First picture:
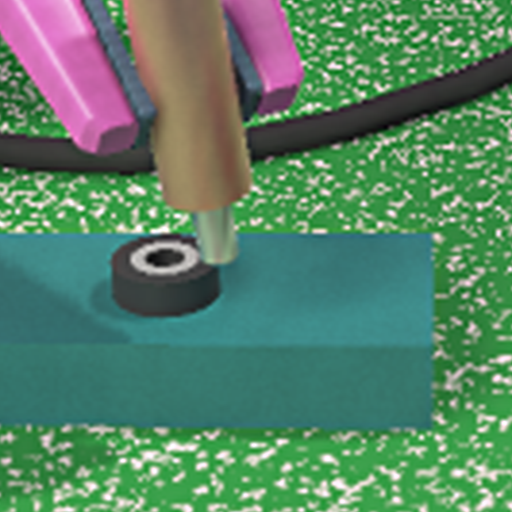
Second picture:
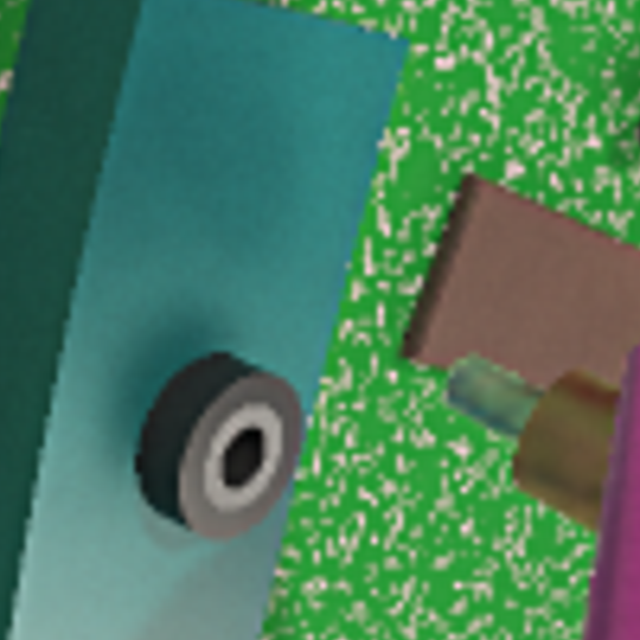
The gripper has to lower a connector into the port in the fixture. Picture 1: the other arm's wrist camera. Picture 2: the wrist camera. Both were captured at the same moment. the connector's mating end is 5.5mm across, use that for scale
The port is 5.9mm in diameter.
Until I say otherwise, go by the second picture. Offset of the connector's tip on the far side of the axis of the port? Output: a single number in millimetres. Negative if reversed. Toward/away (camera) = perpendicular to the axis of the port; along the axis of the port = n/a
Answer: +13.0
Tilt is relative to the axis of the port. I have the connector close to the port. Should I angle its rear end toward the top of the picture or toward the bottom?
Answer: Top
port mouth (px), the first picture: (164, 258)
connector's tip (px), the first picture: (220, 258)
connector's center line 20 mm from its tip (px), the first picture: (196, 129)
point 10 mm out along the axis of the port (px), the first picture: (161, 196)
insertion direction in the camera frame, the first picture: [0.04, 0.91, 0.41]
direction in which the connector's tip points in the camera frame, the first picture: [0.16, 0.88, 0.45]
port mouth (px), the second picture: (243, 457)
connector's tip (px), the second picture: (456, 377)
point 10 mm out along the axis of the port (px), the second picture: (327, 498)
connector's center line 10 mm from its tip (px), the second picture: (544, 425)
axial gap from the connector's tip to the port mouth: 8.7 mm
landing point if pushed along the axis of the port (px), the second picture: (384, 347)
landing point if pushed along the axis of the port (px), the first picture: (223, 314)
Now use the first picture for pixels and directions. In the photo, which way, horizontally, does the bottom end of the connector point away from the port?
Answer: Right
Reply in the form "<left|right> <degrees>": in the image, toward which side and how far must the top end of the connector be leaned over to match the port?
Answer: right 7
